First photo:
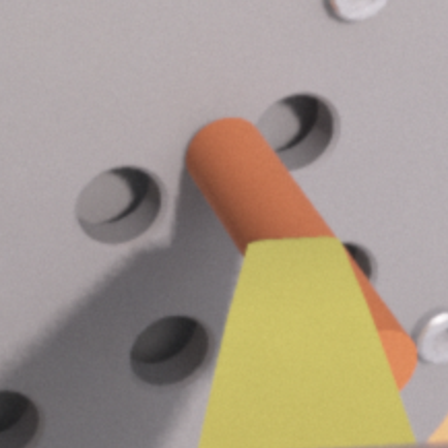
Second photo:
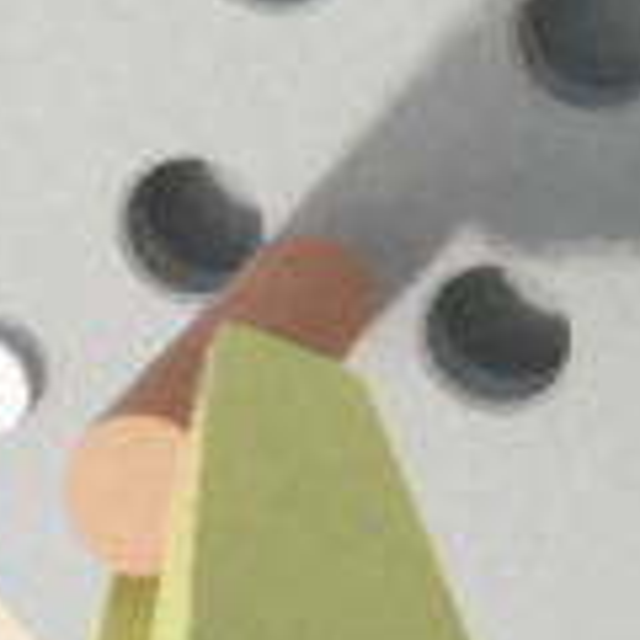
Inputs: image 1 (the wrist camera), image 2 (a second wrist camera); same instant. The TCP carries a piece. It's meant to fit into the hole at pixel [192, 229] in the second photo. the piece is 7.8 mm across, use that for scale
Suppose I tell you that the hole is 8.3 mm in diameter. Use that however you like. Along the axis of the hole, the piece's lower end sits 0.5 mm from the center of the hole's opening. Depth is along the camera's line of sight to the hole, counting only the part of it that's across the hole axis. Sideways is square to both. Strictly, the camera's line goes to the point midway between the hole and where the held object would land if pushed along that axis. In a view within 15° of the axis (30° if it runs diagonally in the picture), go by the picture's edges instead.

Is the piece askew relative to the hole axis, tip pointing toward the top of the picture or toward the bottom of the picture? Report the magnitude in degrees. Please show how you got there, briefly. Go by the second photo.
Tip at [303, 302]
30 mm back along its center line: [161, 470]
If it were straight, that would be at [154, 516]
The difference has a component of 46.1 px toward the top of the picture
At about 19.55 px/mm, that's 46.1 / 19.55 = 2.4 mm
Its rear end leans asin(2.4 / 30) = 5° that way, so its tip points toward the bottom of the picture
Answer: 5 degrees down
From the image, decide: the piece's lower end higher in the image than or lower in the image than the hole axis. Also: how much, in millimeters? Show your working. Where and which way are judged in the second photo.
Tip at [303, 302], hole at [192, 229]
Gap along the axis ≈ 0.5 mm
Pushed straight in, it lands at [305, 299]
Its miss has a component of 59.7 px toward the bottom of the picture
Scale that way ≈ 16.55 px/mm
Offset = 59.7 / 16.55 = 3.6 mm
Answer: 3.6 mm lower
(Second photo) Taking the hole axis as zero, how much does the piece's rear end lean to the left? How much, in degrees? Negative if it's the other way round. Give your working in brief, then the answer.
Tip at [303, 302]
30 mm back along its center line: [161, 470]
If it were straight, that would be at [154, 516]
The difference has a component of 6.7 px to the right
At about 20.42 px/mm, that's 6.7 / 20.42 = 0.3 mm
Its rear end leans asin(0.3 / 30) = 1° that way, so its tip points to the left
Answer: -1
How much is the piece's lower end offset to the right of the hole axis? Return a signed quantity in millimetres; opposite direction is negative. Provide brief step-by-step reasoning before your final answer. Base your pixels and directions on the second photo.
Tip at [303, 302], hole at [192, 229]
Gap along the axis ≈ 0.5 mm
Pushed straight in, it lands at [305, 299]
Its miss has a component of 113.3 px to the right
Scale that way ≈ 17.03 px/mm
Offset = 113.3 / 17.03 = 6.7 mm
Answer: 6.7
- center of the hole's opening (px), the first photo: [296, 135]
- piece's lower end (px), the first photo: [224, 152]
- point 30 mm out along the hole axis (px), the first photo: [428, 299]
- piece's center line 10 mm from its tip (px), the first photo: [263, 209]
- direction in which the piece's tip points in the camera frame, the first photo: [-0.38, -0.47, 0.80]
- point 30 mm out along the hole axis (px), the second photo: [23, 427]
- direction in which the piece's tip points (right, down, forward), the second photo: [0.25, -0.17, 0.95]
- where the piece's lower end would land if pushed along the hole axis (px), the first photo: [222, 150]
